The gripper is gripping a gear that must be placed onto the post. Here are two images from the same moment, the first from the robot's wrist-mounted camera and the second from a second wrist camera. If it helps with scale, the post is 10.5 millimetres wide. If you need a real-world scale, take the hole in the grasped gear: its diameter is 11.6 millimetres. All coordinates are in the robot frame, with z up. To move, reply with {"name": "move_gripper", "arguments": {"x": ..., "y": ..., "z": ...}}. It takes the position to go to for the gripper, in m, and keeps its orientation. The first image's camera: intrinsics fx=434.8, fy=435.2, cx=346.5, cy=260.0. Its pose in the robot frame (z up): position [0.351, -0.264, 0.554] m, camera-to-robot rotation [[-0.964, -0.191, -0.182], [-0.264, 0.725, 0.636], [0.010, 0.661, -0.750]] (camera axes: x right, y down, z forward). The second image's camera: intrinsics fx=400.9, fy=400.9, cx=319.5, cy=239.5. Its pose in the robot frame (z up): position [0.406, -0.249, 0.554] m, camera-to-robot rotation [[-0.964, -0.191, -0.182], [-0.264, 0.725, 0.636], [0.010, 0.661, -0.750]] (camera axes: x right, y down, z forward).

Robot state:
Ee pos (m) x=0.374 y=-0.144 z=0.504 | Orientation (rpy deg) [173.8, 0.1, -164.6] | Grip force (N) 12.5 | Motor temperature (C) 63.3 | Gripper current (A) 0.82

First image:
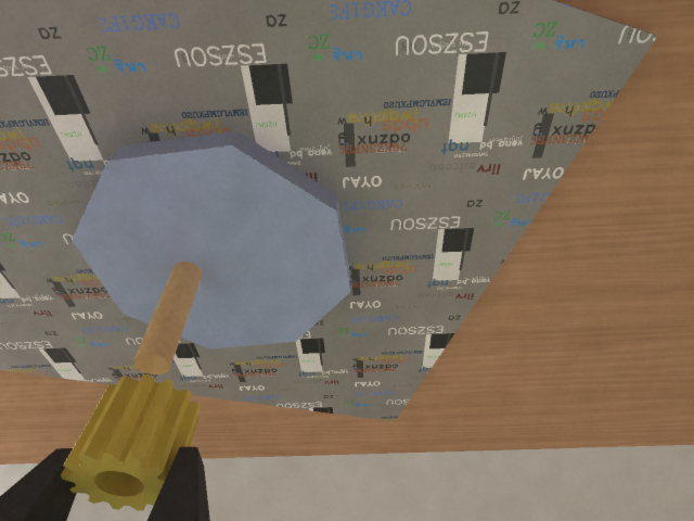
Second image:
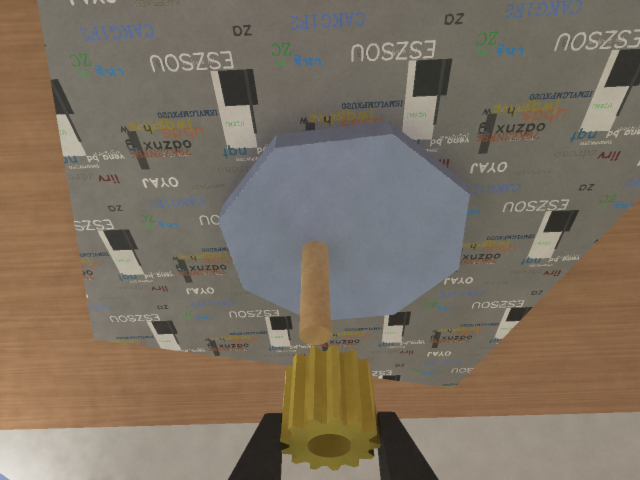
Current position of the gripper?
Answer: x=0.374 y=-0.144 z=0.504

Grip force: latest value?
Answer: 12.5 N

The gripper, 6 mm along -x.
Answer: {"name": "move_gripper", "arguments": {"x": 0.368, "y": -0.144, "z": 0.504}}
